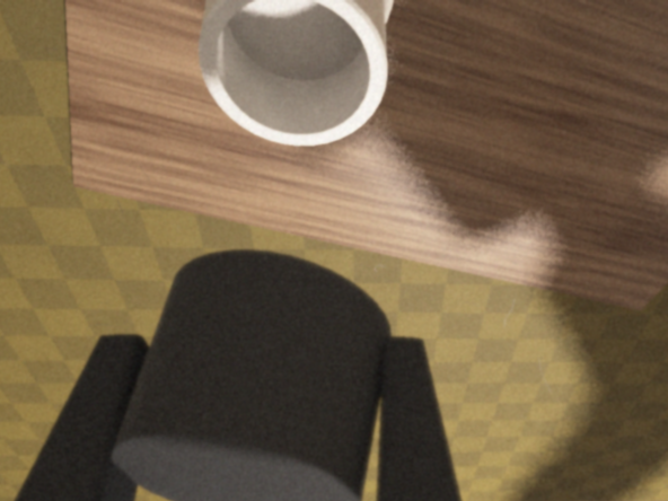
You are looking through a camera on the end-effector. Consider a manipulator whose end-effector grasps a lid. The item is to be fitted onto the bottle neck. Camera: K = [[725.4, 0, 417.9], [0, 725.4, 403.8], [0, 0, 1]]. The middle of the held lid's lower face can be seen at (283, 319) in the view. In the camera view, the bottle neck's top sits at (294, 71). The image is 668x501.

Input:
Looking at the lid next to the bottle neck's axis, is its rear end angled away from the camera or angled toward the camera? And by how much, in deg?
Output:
Away, 6°
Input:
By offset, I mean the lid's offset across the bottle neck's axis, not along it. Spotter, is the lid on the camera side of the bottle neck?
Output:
No
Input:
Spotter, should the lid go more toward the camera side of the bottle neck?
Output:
Yes
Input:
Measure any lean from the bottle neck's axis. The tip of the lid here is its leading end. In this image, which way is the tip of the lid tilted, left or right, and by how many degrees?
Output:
Right, 9 degrees
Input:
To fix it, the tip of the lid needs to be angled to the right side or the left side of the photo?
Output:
It needs to be angled to the left side.
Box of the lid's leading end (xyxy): [172, 248, 391, 373]
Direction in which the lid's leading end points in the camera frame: [0.14, -0.89, 0.44]
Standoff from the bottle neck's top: 41.7 mm
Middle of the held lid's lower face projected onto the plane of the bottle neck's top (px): (293, 152)
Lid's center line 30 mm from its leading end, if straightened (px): (273, 480)
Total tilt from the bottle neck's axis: 11°
